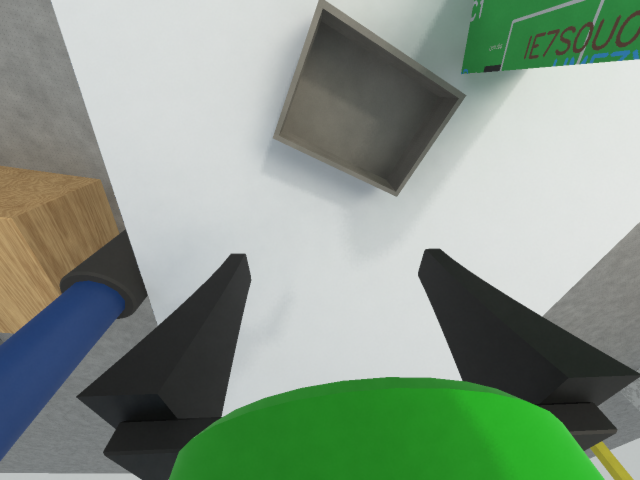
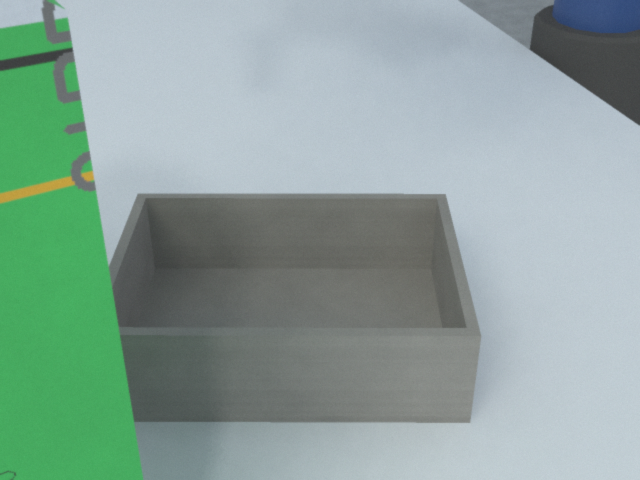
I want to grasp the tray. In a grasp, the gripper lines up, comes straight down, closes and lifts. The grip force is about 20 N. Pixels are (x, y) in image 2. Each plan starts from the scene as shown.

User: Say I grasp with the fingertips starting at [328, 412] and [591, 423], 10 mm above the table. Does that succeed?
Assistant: No

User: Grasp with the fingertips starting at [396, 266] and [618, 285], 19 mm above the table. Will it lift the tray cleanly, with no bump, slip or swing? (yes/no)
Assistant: yes

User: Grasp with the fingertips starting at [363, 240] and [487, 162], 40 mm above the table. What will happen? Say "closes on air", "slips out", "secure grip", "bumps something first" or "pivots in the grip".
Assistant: closes on air

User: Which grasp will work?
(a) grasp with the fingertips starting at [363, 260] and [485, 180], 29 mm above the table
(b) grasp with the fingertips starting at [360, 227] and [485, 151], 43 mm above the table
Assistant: (a)

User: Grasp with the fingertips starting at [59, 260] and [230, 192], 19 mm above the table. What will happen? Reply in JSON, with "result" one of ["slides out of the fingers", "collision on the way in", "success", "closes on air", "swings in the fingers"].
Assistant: {"result": "slides out of the fingers"}

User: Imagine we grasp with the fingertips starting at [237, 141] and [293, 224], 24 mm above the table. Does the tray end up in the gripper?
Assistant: No.
